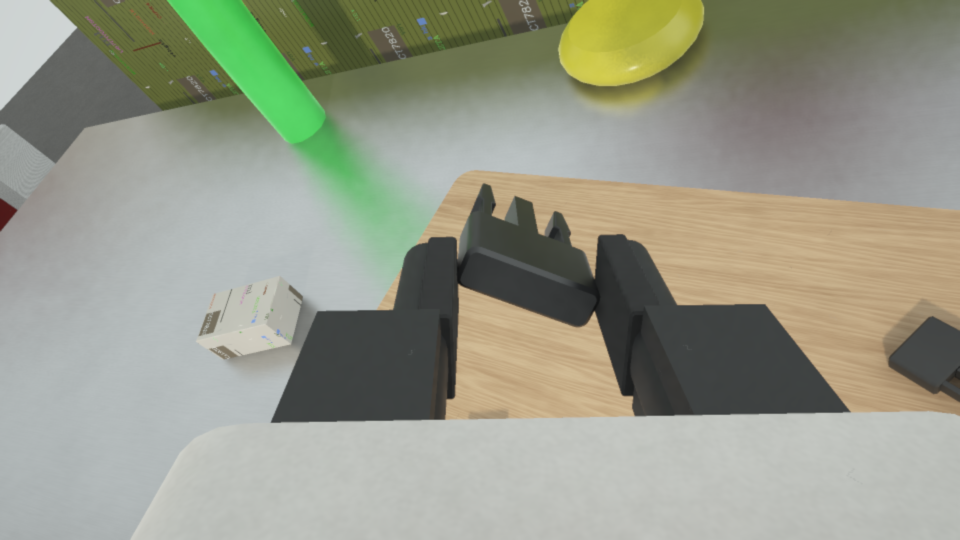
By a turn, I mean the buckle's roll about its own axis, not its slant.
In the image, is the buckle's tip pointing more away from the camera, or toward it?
Away
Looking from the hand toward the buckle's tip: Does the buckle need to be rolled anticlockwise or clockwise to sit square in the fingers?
Anticlockwise
